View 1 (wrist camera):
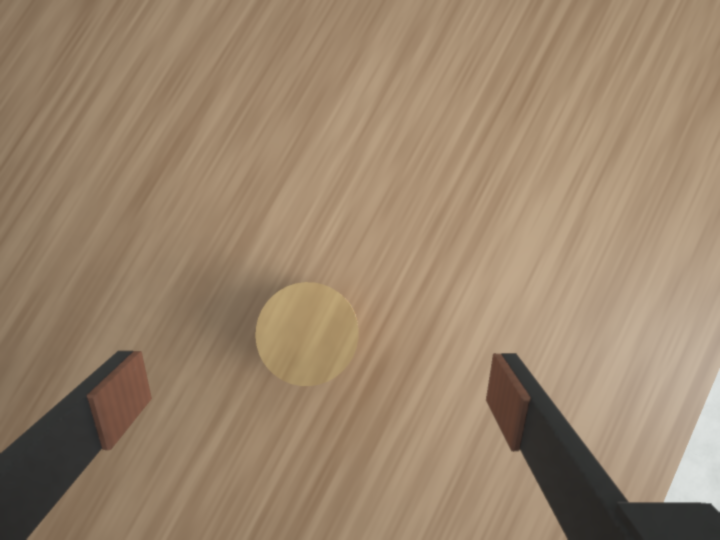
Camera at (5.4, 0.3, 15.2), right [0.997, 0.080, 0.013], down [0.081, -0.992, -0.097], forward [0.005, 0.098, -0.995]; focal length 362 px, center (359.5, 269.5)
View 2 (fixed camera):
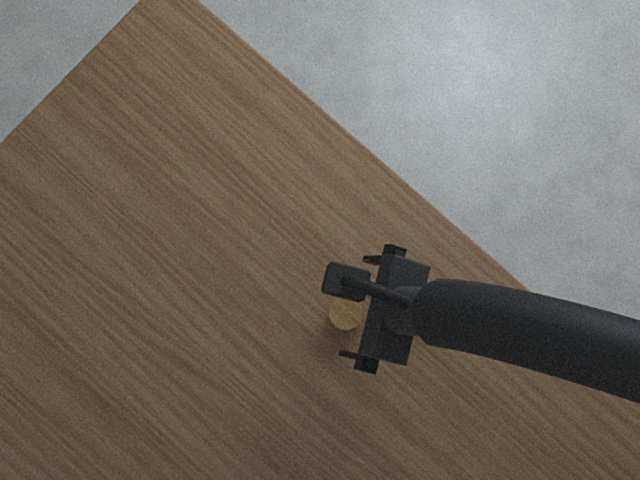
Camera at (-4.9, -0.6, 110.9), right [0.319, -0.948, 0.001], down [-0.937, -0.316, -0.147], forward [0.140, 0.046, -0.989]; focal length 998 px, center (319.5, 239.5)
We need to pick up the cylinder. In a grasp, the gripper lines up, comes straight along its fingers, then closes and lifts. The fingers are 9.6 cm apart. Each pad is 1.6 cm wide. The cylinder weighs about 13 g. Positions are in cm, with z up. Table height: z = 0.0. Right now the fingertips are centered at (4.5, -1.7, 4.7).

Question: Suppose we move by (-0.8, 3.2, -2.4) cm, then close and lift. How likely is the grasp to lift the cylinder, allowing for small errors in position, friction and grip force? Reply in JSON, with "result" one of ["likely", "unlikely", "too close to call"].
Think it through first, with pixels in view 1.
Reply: Open fingertips: (175, 268) and (445, 270)
Their height above the table: 2.3 cm
Way in: clear.
The fingers overlap it by 0.1 cm from their tips.
They only catch its edge, so the first finger pushes it aside.
Answer: {"result": "unlikely"}

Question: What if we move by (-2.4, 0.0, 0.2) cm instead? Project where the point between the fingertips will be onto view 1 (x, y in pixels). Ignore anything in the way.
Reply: (233, 370)
